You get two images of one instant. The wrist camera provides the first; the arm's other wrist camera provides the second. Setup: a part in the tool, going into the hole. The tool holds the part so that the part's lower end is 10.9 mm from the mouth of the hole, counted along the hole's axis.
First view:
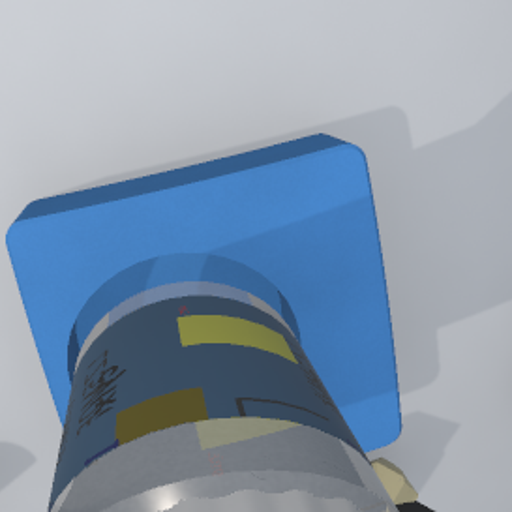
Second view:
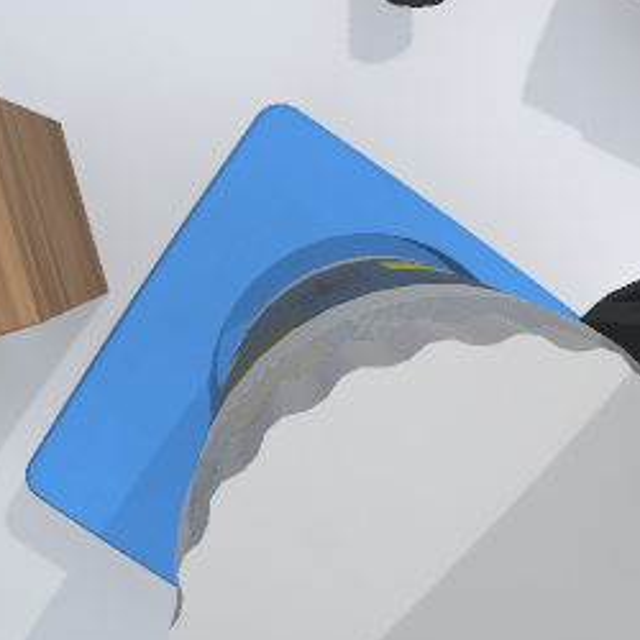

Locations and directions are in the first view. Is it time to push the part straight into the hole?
Yes. It's lined up and straight, so push it straight in.
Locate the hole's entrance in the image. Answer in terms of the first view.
(185, 362)
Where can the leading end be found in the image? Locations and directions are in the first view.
(188, 381)
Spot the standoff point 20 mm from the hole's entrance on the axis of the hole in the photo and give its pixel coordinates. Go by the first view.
(192, 404)
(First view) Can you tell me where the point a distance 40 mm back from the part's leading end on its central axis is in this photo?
(208, 491)
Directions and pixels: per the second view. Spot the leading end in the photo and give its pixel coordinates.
(376, 408)
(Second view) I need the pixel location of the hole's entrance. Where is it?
(367, 391)
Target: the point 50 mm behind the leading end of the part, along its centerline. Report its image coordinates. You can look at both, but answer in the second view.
(425, 511)
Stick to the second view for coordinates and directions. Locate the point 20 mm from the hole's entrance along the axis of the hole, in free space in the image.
(380, 418)
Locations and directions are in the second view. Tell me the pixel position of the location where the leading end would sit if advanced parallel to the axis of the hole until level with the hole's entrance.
(369, 394)
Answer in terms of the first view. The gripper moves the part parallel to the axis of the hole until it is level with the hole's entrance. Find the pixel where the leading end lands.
(185, 360)
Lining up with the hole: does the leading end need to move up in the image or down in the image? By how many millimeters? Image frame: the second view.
Up, 0.5 mm
